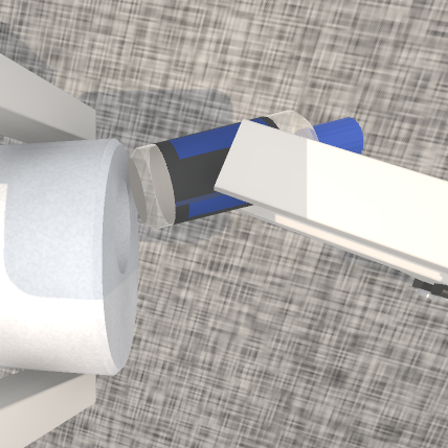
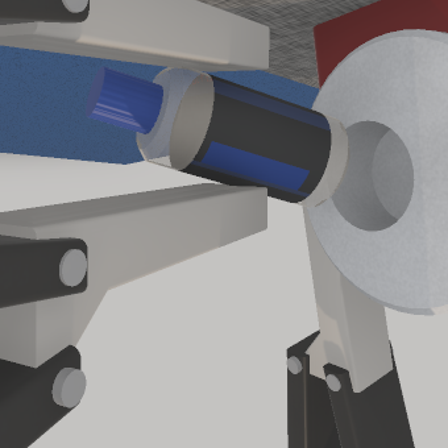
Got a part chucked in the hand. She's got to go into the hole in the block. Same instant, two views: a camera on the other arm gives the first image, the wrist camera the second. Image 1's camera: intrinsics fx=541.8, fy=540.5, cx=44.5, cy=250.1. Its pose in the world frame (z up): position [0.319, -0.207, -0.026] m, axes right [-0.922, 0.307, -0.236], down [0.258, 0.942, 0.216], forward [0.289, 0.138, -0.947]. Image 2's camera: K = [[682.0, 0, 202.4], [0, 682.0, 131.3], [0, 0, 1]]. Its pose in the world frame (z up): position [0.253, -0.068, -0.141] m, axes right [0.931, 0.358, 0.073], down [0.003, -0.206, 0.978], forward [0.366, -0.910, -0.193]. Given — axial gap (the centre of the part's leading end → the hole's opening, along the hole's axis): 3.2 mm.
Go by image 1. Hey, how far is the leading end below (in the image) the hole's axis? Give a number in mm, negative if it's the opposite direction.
-8.6

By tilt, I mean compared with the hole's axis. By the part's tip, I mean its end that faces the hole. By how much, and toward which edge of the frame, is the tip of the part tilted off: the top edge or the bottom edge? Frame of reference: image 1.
13° toward the bottom edge

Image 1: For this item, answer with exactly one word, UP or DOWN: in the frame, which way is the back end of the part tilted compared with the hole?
UP

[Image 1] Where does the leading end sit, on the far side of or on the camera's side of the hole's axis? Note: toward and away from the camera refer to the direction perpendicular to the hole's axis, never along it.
far side

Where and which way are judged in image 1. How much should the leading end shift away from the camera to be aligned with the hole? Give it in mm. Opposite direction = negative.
-2.7

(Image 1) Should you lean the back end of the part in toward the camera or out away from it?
toward

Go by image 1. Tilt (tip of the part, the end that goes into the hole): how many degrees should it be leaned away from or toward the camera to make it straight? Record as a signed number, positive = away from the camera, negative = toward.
17°
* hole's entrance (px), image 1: (122, 226)
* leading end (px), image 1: (137, 190)
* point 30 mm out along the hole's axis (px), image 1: (254, 224)
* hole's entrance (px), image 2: (367, 175)
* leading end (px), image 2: (326, 164)
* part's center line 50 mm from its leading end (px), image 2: (113, 97)
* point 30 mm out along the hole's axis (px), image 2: (261, 182)
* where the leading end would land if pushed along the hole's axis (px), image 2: (336, 163)
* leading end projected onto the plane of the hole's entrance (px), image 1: (124, 191)

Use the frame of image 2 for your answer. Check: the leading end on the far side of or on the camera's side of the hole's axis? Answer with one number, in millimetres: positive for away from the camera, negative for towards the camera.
8.5

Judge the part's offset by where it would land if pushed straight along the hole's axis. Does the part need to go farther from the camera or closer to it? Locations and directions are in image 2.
Closer to the camera, by 8.5 mm.
